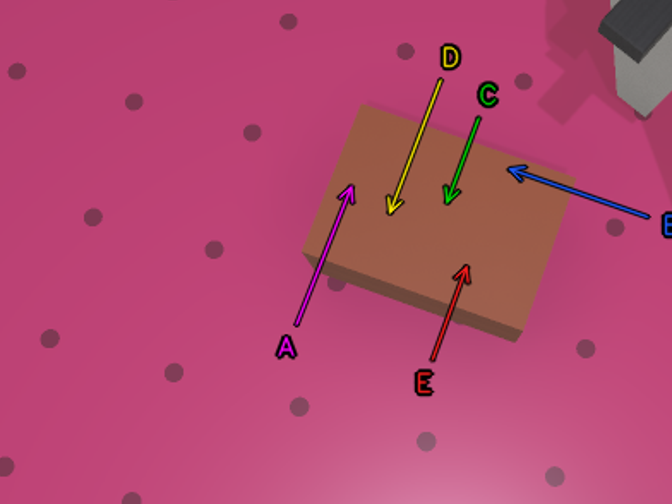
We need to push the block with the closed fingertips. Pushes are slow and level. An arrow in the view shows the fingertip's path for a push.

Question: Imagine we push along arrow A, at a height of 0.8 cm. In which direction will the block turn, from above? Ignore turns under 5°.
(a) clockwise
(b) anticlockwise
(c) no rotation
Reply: a

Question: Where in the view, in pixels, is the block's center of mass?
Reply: (440, 226)

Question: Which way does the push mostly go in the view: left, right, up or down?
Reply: up

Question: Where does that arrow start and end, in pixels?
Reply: From (296, 324) to (351, 187)
